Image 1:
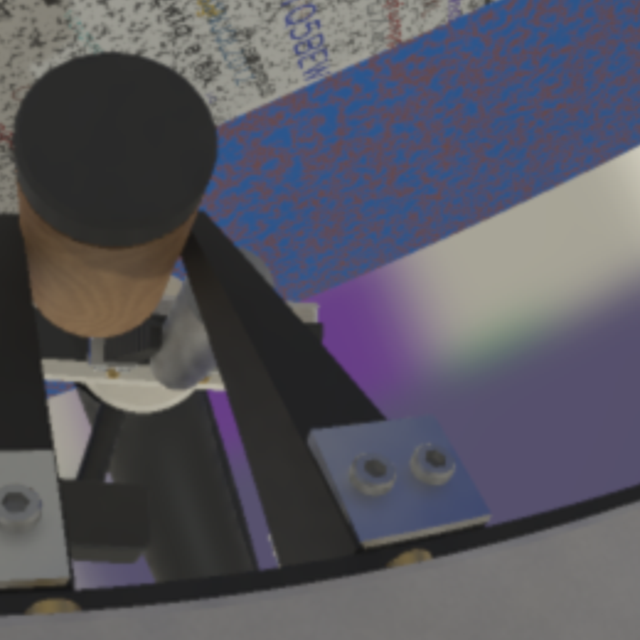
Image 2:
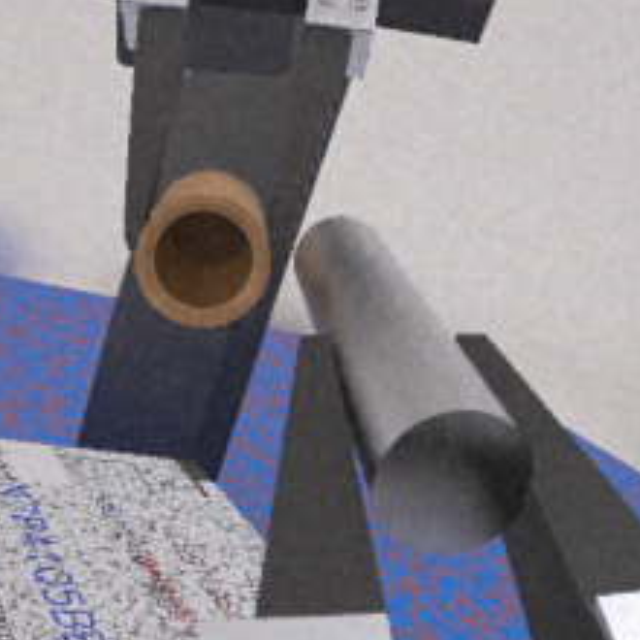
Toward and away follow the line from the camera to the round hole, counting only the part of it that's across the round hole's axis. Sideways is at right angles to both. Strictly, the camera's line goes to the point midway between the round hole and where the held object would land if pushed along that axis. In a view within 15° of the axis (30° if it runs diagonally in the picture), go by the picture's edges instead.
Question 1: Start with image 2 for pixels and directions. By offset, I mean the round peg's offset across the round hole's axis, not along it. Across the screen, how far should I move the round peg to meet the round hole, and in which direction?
28.0 mm to the left

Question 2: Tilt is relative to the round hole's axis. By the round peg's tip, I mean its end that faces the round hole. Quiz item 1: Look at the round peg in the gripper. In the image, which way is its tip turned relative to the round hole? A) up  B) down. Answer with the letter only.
A

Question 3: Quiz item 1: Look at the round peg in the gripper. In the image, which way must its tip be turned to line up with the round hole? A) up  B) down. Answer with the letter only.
B

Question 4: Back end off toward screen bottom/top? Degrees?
Toward screen bottom, 4°

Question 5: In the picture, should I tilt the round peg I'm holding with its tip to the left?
No
